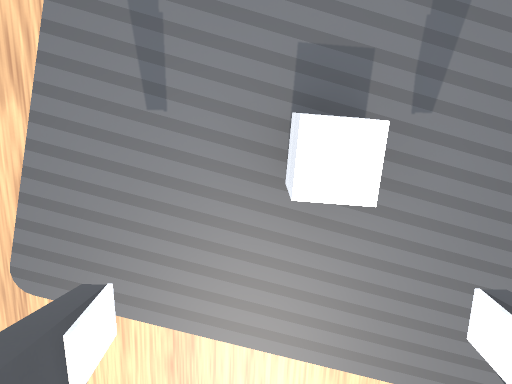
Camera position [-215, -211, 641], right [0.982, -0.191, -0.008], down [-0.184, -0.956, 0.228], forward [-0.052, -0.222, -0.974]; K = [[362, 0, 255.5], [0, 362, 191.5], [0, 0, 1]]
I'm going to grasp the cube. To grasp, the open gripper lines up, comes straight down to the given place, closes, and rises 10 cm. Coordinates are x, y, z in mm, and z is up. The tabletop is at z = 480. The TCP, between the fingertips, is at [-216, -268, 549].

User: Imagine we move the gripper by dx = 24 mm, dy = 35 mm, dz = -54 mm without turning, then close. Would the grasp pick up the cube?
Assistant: Yes

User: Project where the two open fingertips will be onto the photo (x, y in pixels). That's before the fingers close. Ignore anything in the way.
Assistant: [200, 149] and [449, 152]
